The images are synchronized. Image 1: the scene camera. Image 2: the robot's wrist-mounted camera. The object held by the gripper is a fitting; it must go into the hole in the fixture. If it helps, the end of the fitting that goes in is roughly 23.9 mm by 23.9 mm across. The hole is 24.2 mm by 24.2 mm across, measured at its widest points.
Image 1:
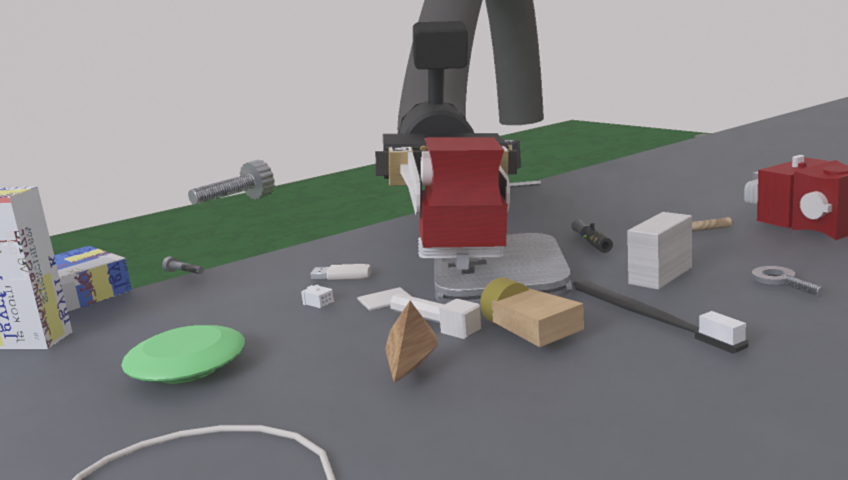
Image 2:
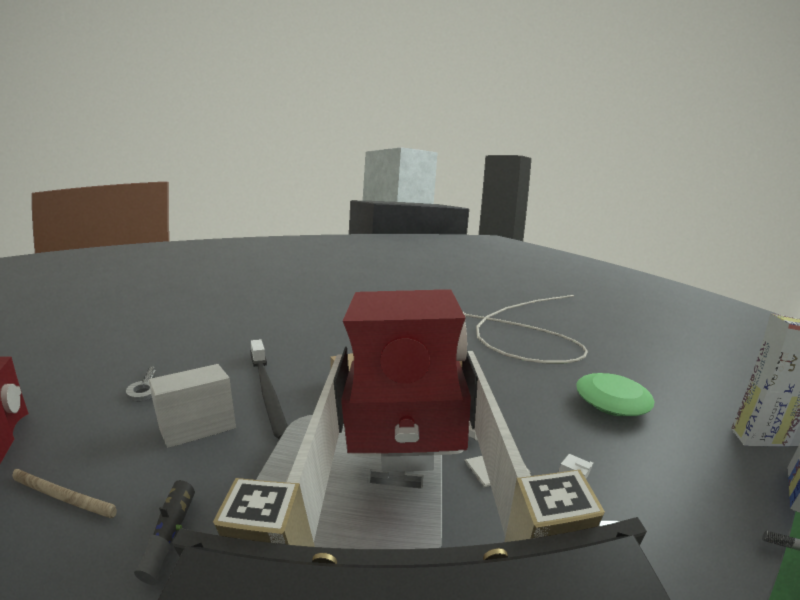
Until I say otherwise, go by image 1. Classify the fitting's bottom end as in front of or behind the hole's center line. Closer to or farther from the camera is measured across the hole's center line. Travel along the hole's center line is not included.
in front
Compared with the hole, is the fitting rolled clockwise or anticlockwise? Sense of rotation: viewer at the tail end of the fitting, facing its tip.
anticlockwise
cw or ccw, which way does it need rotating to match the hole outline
cw
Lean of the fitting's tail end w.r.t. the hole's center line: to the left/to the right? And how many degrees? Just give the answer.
right, 6°
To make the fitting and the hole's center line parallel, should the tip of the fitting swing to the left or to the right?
right
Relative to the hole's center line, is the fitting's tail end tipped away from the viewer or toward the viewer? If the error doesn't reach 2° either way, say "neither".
neither
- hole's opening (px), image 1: (467, 267)
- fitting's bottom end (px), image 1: (460, 263)
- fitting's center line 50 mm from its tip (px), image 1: (462, 187)
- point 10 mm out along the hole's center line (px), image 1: (466, 252)
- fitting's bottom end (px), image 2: (407, 456)
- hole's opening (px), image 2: (397, 468)
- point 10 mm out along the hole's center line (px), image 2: (398, 452)
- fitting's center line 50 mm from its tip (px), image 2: (405, 364)
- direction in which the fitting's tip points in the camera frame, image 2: [0.03, 0.96, 0.27]
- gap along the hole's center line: 4.5 mm
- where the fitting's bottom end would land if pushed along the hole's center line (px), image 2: (406, 463)
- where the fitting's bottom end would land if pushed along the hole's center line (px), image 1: (461, 270)
